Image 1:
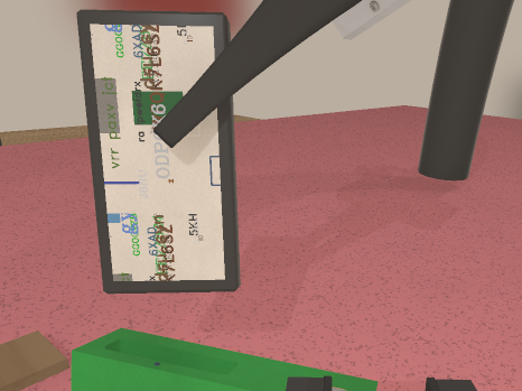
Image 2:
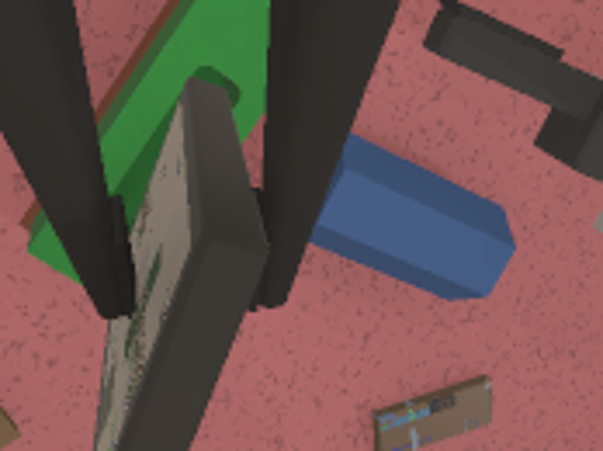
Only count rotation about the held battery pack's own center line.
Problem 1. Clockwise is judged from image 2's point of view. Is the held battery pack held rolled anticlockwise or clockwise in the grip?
clockwise
